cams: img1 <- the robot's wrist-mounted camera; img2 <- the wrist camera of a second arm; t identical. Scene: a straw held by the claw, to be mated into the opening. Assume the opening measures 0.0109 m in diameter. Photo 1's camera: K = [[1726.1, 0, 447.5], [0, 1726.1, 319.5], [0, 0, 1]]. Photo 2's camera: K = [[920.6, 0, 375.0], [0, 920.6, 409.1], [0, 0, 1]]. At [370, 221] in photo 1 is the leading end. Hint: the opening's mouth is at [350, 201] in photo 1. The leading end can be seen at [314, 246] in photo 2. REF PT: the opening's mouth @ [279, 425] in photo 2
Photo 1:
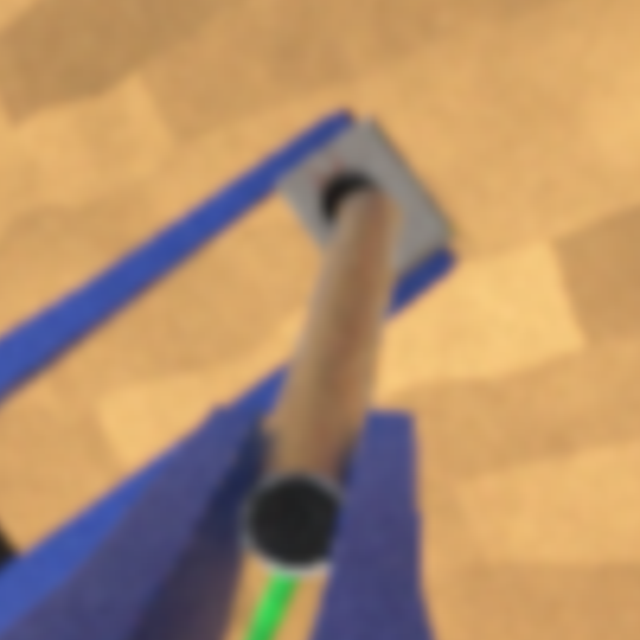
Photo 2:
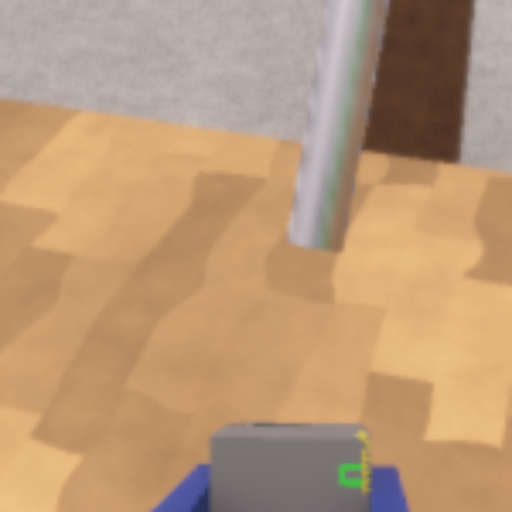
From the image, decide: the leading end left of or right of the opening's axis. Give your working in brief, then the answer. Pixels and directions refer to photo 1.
Leading end at [370, 221], opening at [350, 201]
Gap along the axis ≈ 30.4 mm
Pushed straight in, it lands at [369, 228]
Its miss has a component of 19.1 px right
Scale that way ≈ 5.87 px/mm
Offset = 19.1 / 5.87 = 3.3 mm
Answer: Right
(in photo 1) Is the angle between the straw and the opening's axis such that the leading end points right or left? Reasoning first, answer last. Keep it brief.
Leading end at [370, 221]
50 mm back along its center line: [349, 307]
If it were straight, that would be at [370, 203]
The difference has a component of 21.4 px left
At about 8.03 px/mm, that's 21.4 / 8.03 = 2.7 mm
Its back end leans asin(2.7 / 50) = 3° that way, so its leading end points right
Answer: Right
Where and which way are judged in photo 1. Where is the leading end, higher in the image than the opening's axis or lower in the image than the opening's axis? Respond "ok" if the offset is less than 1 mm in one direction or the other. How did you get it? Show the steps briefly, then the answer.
Leading end at [370, 221], opening at [350, 201]
Gap along the axis ≈ 30.4 mm
Pushed straight in, it lands at [369, 228]
Its miss has a component of 26.9 px down in the image
Scale that way ≈ 5.87 px/mm
Offset = 26.9 / 5.87 = 4.6 mm
Answer: Lower
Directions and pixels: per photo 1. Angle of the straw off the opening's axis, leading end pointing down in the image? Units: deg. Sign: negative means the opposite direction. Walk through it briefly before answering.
Leading end at [370, 221]
50 mm back along its center line: [349, 307]
If it were straight, that would be at [370, 203]
The difference has a component of 103.5 px down in the image
At about 8.02 px/mm, that's 103.5 / 8.02 = 12.9 mm
Its back end leans asin(12.9 / 50) = 15° that way, so its leading end points up in the image
Answer: -15
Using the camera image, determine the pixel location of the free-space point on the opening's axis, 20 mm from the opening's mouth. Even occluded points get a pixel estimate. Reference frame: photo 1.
[349, 194]
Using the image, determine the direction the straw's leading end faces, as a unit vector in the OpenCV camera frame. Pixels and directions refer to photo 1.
[0.01, -0.27, 0.96]
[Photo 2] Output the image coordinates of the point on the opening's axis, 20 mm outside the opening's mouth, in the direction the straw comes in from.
[280, 307]
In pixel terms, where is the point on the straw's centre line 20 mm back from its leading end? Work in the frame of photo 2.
[335, 125]
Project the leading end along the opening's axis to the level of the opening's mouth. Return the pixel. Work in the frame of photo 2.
[312, 425]
